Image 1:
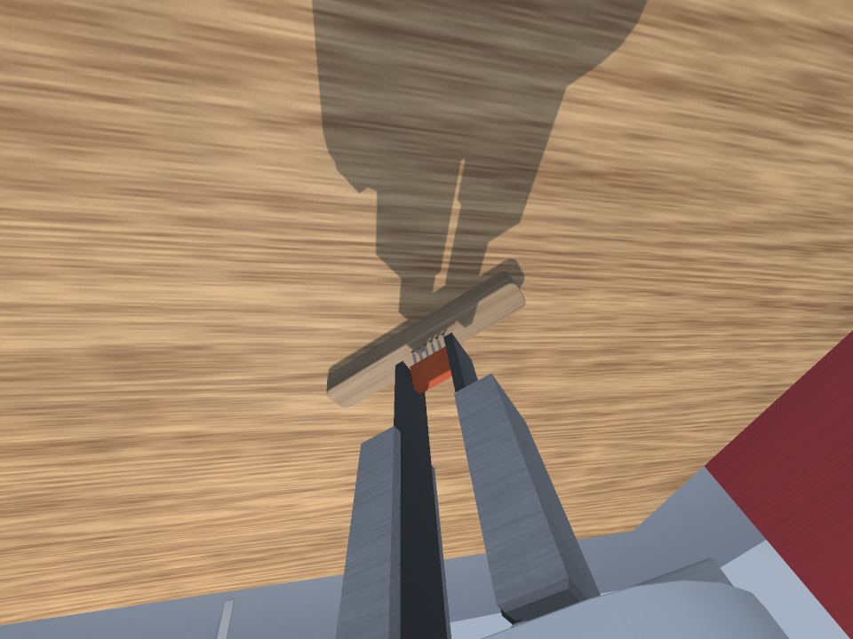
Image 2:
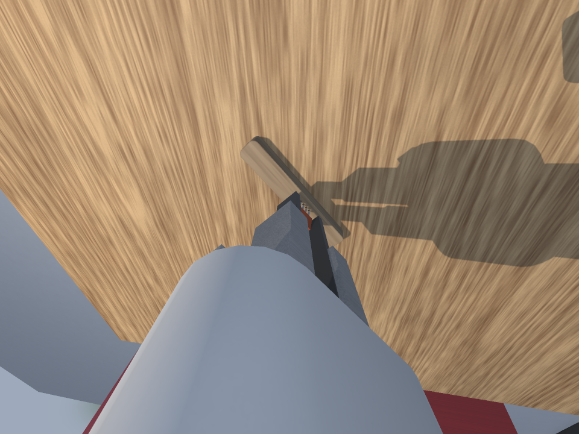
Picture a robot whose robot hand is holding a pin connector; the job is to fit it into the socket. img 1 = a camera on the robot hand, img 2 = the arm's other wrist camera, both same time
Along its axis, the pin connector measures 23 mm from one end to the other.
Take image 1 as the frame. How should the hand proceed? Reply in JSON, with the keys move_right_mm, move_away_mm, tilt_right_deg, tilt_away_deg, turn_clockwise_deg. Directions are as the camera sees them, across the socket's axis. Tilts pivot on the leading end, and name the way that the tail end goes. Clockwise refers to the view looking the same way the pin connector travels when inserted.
{"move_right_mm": -0.1, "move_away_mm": 0.1, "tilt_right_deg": 0, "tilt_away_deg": 0, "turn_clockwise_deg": 0}
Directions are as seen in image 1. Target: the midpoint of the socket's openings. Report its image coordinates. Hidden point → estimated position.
[427, 343]
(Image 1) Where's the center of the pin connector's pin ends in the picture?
[428, 345]
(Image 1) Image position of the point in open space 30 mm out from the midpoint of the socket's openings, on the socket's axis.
[440, 389]
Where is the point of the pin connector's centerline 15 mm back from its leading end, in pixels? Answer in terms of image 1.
[434, 367]
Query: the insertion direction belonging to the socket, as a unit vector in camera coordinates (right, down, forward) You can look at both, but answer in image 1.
[-0.17, -0.61, 0.78]
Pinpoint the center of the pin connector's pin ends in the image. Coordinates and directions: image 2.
[302, 204]
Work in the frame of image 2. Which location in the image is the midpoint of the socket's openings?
[302, 203]
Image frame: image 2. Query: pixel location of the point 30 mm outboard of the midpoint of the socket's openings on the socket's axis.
[297, 225]
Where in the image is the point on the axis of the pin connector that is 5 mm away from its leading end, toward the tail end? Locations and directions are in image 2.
[301, 207]
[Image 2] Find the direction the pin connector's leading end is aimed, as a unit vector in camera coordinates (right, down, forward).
[0.16, -0.56, 0.81]
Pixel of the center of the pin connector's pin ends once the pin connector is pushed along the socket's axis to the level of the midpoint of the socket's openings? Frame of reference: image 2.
[302, 203]
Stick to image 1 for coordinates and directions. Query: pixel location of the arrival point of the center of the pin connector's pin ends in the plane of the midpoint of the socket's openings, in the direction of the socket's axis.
[427, 342]
